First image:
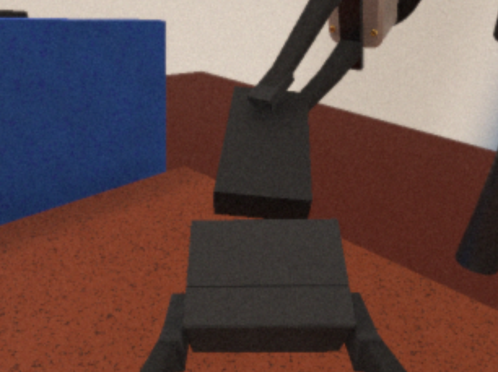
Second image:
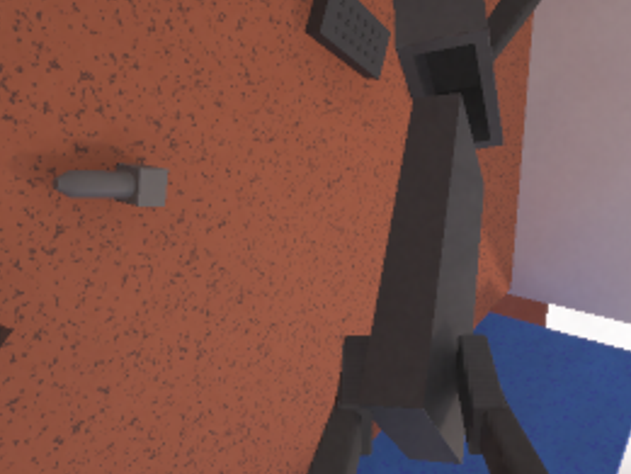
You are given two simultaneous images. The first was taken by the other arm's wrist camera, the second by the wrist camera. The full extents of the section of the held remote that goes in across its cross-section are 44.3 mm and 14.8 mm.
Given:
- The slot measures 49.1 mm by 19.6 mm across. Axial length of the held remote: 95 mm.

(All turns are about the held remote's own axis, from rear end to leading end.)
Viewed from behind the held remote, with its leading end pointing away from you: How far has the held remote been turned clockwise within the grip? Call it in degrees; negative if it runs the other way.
-17.0

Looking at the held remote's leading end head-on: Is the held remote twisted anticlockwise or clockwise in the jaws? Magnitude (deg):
clockwise, 17.0°

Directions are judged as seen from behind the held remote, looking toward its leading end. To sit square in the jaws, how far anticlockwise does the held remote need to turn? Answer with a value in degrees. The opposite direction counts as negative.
-17.0

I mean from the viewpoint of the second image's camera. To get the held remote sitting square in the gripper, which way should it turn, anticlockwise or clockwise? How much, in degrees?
clockwise, 17.0°
